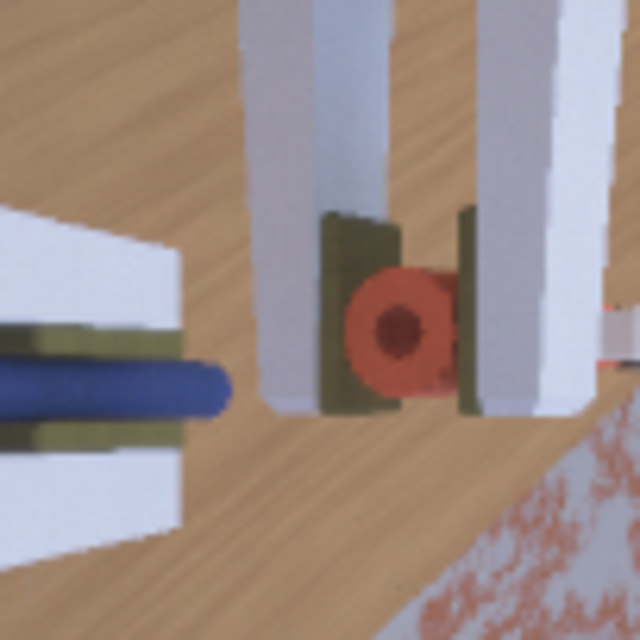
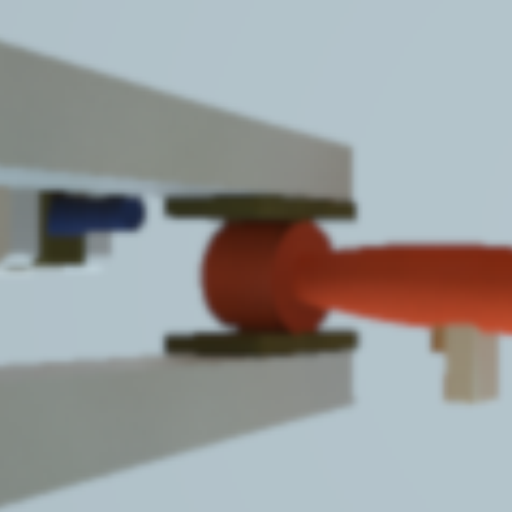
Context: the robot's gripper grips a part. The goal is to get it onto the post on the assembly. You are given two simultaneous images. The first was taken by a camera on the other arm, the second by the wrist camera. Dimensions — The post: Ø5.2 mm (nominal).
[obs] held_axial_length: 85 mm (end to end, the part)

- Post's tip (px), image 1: [207, 390]
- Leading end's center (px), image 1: [398, 332]
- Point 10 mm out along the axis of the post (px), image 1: [263, 390]
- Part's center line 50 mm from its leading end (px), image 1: [602, 337]
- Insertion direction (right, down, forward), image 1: [-0.33, 0.00, -0.94]
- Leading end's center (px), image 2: [233, 273]
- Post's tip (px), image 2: [133, 212]
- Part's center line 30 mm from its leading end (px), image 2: [440, 286]
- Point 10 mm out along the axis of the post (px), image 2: [188, 210]
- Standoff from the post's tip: 22.5 mm
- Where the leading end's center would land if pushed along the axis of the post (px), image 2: [103, 274]
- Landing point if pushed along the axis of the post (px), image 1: [285, 324]
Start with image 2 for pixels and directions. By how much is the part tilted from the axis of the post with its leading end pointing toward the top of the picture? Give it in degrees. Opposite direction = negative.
3
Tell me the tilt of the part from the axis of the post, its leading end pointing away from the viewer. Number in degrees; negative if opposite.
1
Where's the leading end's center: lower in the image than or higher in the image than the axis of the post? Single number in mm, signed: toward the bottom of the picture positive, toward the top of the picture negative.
8.1
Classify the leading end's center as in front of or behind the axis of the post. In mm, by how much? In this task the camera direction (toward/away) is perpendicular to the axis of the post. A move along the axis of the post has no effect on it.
In front, 6.3 mm
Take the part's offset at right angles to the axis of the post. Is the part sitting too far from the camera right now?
No
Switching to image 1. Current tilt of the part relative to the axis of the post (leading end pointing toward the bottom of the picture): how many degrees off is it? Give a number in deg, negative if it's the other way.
1
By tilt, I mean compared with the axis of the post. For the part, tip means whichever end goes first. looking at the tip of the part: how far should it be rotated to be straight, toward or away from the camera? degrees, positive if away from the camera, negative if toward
-3°
